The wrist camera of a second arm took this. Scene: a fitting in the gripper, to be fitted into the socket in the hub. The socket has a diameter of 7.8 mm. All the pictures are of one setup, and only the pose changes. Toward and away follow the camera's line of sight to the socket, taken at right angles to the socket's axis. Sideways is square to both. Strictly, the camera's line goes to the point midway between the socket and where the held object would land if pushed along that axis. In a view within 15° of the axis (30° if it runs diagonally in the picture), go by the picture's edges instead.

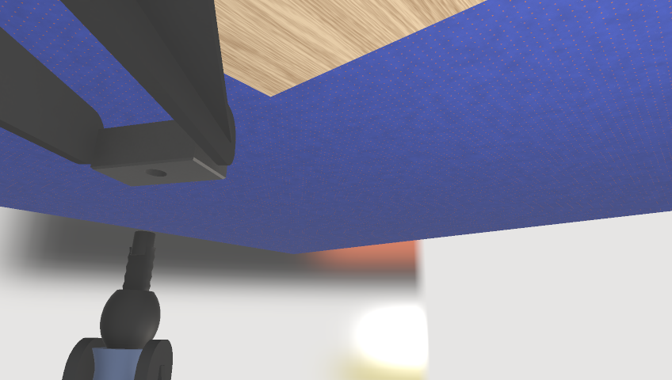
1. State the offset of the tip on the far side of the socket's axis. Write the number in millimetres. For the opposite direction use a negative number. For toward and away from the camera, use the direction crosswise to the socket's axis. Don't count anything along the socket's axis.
6.1
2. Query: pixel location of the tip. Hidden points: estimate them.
(145, 233)
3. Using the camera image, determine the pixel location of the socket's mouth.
(155, 172)
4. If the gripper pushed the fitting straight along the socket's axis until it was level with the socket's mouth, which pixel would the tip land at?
(154, 177)
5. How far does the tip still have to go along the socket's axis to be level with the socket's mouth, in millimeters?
21.5 mm

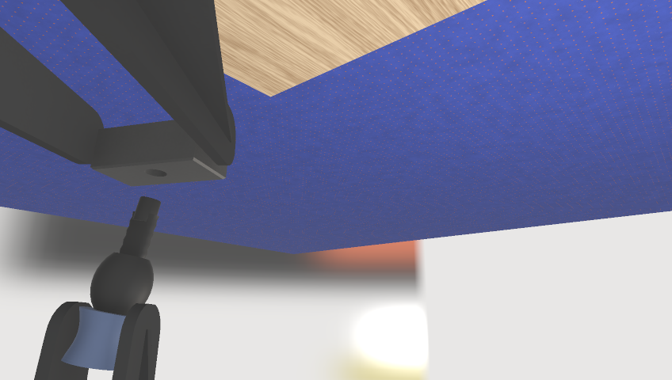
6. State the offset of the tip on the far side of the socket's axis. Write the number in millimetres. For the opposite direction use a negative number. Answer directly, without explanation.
-1.5
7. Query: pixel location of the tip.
(150, 199)
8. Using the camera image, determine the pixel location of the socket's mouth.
(155, 172)
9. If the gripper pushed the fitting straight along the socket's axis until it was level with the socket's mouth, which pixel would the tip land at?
(155, 171)
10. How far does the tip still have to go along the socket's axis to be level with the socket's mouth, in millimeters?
10.8 mm
